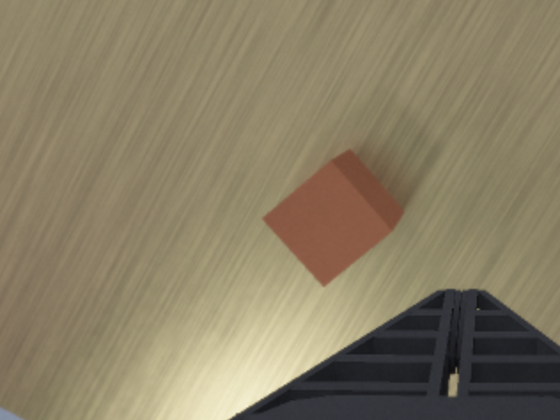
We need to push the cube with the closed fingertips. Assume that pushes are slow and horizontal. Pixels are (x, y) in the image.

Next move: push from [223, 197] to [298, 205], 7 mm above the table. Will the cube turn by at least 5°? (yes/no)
no
